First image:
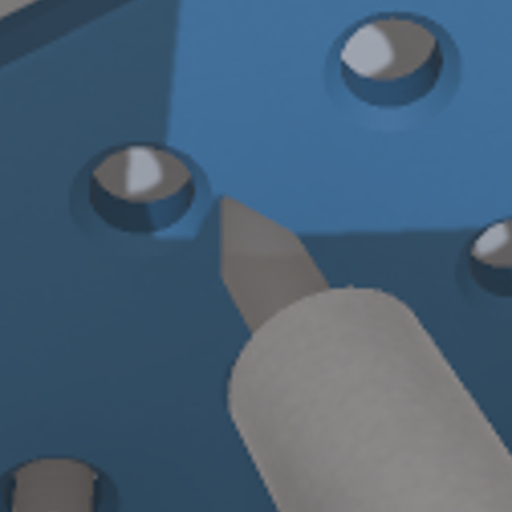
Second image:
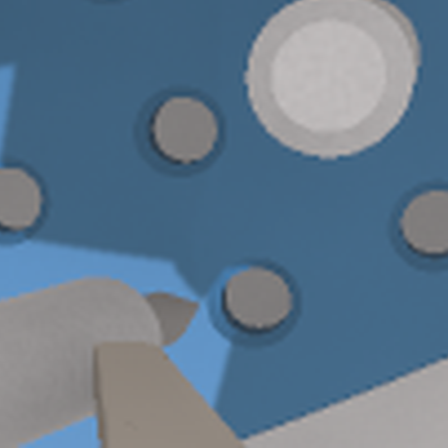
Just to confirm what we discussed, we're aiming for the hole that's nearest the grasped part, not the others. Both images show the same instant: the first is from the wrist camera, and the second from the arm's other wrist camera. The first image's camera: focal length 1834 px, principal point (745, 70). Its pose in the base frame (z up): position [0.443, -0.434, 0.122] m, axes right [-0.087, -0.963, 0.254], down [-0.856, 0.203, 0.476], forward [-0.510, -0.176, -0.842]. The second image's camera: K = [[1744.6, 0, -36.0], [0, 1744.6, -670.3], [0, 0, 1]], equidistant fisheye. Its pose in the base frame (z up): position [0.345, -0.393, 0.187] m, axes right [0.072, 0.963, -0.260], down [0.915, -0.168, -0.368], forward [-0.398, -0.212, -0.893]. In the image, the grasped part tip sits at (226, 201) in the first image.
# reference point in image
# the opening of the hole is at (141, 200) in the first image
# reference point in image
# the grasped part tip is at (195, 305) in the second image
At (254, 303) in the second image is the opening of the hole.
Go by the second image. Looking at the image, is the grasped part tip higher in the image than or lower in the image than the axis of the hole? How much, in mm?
Higher, 0.1 mm
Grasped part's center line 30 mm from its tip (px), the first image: (379, 457)
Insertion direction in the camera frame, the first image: [-0.25, -0.48, 0.84]
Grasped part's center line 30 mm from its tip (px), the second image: (54, 357)
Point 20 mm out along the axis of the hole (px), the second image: (231, 340)
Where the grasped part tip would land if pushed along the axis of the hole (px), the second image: (197, 303)
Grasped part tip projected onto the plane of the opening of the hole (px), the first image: (226, 189)
